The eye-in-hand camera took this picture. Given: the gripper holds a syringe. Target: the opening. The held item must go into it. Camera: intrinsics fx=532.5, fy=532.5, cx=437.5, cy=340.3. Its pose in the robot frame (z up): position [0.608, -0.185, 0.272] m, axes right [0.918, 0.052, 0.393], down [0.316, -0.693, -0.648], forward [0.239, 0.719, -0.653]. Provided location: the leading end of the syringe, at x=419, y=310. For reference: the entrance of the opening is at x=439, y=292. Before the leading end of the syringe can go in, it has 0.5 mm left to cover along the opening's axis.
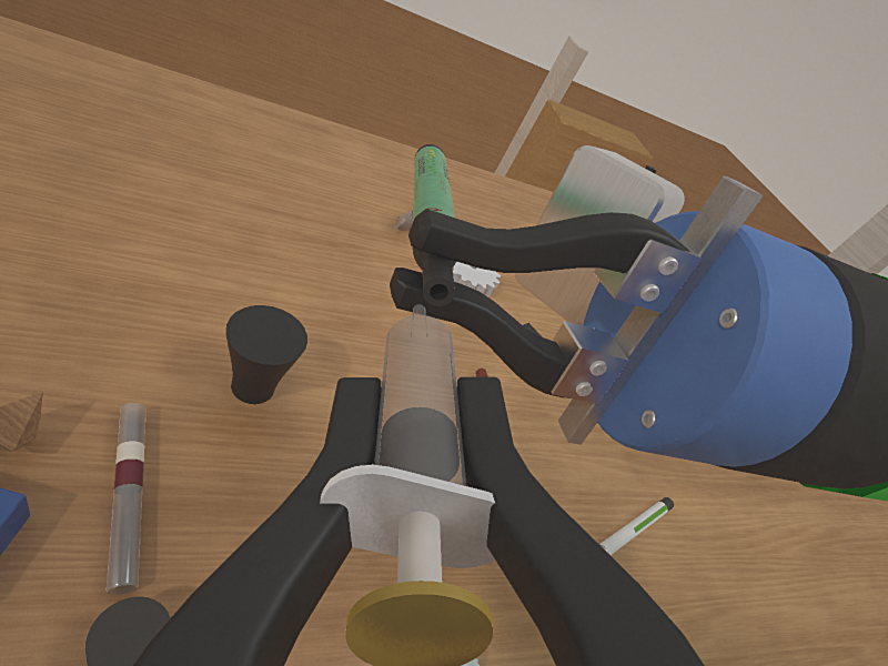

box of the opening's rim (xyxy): [429, 283, 448, 300]
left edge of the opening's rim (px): x=429, y=292
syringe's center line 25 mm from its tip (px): x=419, y=376
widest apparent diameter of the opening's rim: 18 px
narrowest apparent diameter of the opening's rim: 16 px
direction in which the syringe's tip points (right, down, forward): [-0.03, -0.54, 0.84]
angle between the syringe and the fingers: 0°
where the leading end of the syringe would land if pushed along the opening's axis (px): x=419, y=308
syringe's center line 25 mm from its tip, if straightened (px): x=419, y=376
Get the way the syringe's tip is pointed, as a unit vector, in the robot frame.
[0.00, 0.98, -0.21]
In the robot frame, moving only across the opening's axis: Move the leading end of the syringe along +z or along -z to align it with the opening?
+z
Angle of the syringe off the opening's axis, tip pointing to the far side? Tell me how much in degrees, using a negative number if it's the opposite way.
0
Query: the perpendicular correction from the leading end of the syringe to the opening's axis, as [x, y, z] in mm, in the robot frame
[2.5, 1.2, 5.6]
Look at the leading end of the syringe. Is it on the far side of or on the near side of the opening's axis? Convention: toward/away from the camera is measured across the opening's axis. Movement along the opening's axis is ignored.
far side
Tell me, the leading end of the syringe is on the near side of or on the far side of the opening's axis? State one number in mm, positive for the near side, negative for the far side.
-4.1
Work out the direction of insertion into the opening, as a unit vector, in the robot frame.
[0.00, 0.98, -0.21]
